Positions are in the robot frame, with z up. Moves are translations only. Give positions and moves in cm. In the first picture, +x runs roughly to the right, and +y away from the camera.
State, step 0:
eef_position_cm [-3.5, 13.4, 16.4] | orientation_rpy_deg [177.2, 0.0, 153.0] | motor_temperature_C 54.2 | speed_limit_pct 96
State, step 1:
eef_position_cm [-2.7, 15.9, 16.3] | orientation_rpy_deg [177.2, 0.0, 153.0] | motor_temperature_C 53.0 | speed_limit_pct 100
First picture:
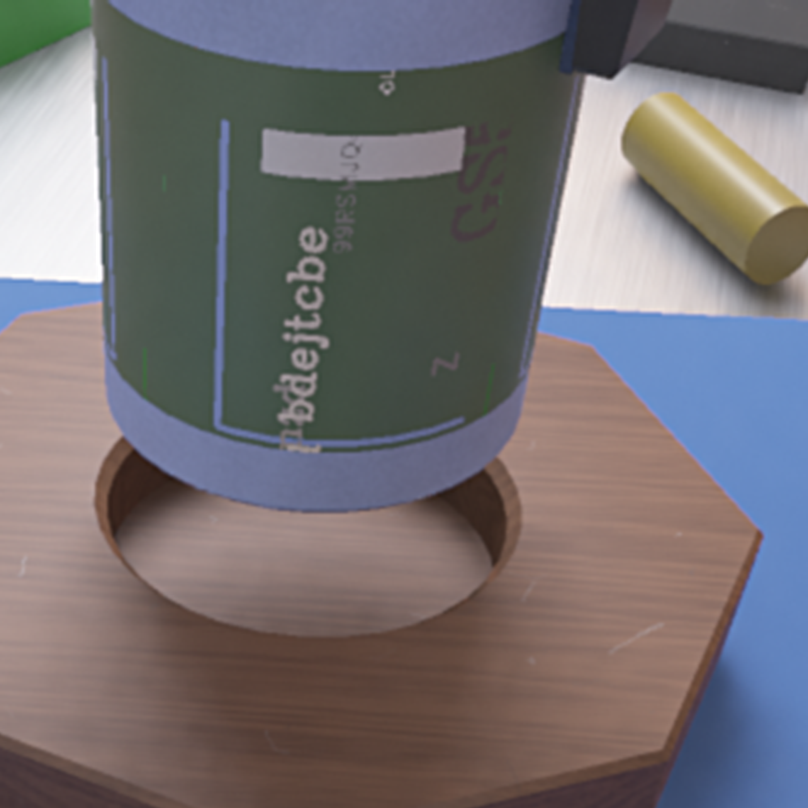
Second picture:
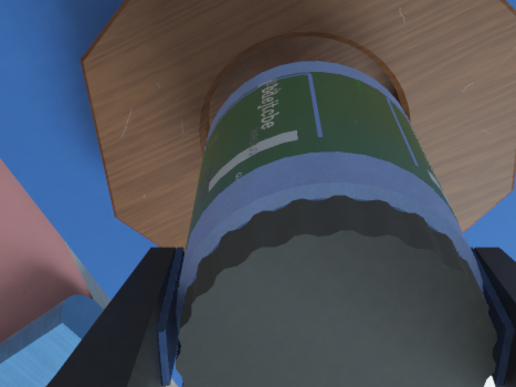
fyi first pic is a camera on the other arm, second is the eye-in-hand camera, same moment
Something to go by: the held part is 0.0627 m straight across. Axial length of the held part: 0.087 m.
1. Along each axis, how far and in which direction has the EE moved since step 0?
[0.8, 2.5, -0.1]
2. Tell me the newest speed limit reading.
100%
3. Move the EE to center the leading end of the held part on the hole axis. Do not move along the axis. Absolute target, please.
[-2.6, 15.9, 16.3]
